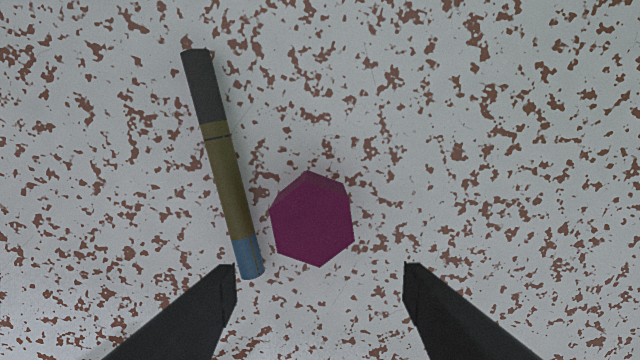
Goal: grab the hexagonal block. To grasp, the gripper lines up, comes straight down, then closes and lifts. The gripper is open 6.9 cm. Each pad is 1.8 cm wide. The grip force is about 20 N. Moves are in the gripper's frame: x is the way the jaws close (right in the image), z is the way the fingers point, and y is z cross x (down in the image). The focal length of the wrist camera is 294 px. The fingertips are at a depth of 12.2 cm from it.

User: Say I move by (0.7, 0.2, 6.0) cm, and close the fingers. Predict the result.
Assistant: It's held firmly, and lifts cleanly.

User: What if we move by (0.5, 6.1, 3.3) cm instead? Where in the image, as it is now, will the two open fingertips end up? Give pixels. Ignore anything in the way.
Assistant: (268, 348) and (390, 347)

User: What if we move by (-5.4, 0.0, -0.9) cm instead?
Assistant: (89, 295) and (268, 294)

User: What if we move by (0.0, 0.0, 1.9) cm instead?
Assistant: (247, 260) and (391, 259)

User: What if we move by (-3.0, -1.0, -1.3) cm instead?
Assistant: (143, 275) and (333, 274)

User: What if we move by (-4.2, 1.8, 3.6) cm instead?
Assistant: (178, 277) and (304, 276)

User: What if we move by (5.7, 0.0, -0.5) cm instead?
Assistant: (375, 287) and (548, 285)
